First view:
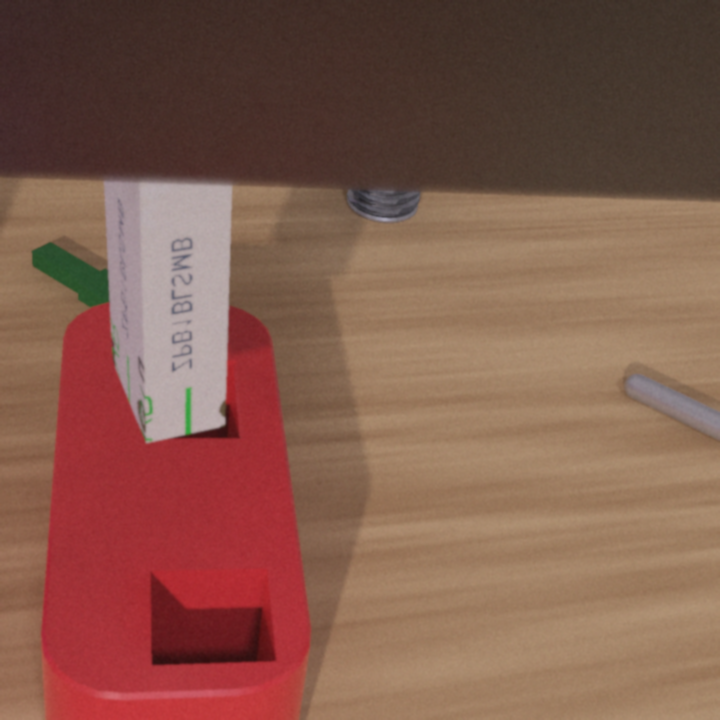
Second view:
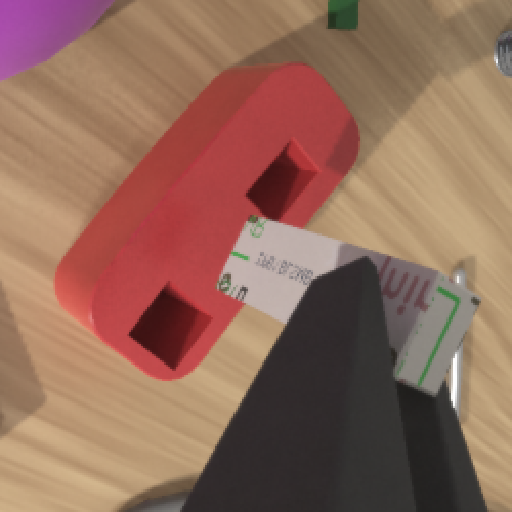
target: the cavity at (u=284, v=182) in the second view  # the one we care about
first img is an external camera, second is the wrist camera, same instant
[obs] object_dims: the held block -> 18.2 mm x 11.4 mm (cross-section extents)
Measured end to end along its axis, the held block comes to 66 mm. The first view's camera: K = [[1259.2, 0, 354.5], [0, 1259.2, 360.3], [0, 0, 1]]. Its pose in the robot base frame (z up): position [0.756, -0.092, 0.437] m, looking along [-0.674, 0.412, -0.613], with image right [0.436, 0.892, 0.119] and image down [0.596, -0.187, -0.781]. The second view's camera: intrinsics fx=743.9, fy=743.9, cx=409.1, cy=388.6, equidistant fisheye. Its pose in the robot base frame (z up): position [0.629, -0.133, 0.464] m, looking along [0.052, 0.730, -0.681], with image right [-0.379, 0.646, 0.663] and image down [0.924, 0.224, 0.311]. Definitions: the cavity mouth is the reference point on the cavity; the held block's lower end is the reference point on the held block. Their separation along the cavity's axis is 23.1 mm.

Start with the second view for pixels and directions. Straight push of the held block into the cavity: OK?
Not yet. Tilt the held block's rear end 3° away from the viewer, pivoting on its tip. Turn it 15° clockwise, as seen from its rear end. Shift the held block 21 mm toward the top of the picture and 18 mm away from the viewer. Then guide it straight in.
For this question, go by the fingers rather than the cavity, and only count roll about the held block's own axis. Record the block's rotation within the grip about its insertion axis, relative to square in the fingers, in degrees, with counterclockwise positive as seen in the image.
+15°
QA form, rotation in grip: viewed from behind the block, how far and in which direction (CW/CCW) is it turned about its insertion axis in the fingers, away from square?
15° CCW
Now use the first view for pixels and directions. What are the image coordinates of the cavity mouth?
[199, 398]
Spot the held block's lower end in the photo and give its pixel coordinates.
[167, 395]
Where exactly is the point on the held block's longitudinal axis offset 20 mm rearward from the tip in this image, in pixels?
[166, 285]
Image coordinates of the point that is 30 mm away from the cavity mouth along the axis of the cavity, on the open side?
[207, 253]
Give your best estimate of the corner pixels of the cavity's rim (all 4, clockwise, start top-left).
[160, 361], [233, 362], [240, 436], [162, 436]
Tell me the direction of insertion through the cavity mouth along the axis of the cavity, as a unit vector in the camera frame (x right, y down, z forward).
[-0.12, 0.78, 0.61]
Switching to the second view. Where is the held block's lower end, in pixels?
[250, 260]
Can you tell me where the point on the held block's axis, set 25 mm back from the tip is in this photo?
[306, 282]
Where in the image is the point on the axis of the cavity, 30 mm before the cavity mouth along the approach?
[352, 195]
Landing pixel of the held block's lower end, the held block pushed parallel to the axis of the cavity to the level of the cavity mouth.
[205, 244]
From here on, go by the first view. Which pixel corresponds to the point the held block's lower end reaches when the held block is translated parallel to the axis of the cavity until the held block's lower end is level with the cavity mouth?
[163, 508]
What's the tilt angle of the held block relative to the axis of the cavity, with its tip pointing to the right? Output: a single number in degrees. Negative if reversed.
2
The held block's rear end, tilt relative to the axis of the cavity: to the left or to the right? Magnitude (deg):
2° left
